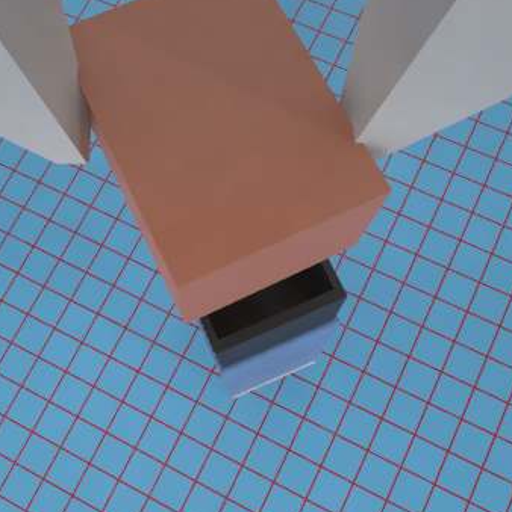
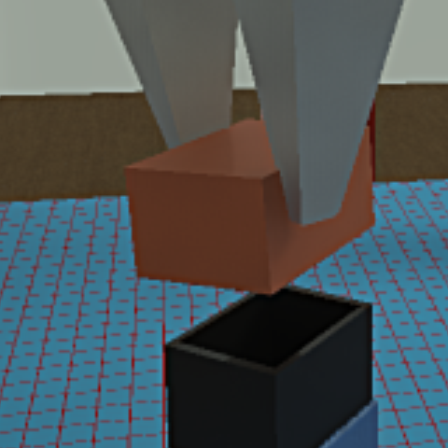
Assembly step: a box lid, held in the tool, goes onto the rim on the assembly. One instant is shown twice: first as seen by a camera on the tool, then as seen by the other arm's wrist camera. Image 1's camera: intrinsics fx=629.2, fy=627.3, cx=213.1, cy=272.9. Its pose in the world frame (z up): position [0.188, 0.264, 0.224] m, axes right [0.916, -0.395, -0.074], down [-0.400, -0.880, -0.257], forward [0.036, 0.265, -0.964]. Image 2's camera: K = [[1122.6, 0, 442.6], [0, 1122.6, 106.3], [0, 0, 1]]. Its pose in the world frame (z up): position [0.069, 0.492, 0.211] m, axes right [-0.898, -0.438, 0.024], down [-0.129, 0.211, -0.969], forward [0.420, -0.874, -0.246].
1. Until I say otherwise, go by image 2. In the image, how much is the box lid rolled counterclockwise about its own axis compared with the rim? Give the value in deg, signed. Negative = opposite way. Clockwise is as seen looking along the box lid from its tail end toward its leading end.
2

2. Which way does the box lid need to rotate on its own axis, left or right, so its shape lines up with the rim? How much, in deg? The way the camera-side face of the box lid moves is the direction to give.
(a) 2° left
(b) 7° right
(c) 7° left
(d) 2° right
a

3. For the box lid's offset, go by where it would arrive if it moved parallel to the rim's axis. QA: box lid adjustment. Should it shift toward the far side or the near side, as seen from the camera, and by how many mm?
Far side, 5.5 mm

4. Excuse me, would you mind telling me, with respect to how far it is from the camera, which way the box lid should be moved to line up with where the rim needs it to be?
Farther from the camera

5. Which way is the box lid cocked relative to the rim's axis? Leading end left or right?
Right

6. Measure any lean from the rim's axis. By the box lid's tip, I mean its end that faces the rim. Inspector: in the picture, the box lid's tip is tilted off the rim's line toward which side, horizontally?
Right

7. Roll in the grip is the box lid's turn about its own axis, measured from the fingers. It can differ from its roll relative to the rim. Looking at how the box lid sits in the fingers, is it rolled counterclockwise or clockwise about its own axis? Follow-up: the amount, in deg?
Counterclockwise, 26°

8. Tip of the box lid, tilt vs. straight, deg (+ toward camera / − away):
3°

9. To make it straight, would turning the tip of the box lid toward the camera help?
No
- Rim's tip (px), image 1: (240, 237)
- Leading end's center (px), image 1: (215, 178)
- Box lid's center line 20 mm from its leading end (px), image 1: (216, 118)
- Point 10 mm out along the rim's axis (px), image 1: (238, 220)
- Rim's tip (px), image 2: (273, 323)
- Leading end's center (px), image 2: (262, 250)
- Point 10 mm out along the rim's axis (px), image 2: (272, 280)
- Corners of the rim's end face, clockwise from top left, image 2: (164, 344), (271, 280), (372, 303), (275, 375)
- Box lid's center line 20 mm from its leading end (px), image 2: (254, 159)
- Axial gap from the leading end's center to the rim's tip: 19.2 mm
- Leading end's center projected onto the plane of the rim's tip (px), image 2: (263, 334)
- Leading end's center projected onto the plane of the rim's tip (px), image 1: (222, 216)
